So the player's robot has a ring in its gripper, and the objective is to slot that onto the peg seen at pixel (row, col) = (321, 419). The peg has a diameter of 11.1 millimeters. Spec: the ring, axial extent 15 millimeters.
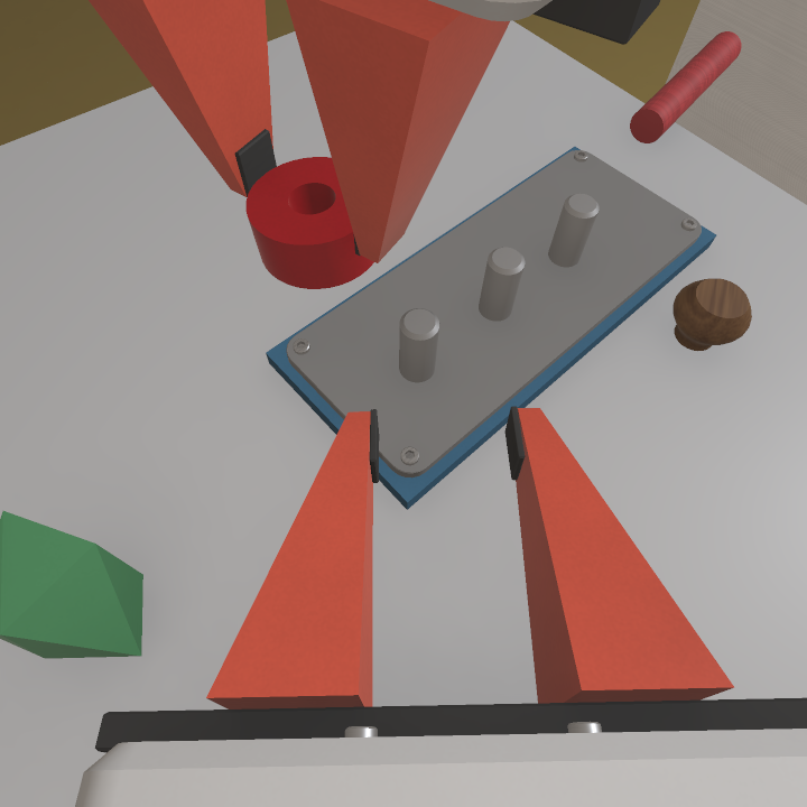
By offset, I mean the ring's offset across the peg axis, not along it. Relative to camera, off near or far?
Far
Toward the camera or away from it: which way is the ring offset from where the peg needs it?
Away
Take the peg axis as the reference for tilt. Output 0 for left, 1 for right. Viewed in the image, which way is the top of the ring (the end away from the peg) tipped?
0
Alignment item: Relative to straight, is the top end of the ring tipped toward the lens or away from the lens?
The top end is tipped 2° away from the lens.
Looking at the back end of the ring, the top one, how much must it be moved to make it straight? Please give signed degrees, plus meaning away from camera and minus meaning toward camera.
-2°
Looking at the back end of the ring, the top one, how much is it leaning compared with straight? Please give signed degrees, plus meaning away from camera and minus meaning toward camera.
+2°
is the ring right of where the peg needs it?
no
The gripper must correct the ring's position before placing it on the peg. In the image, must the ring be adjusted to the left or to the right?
To the right
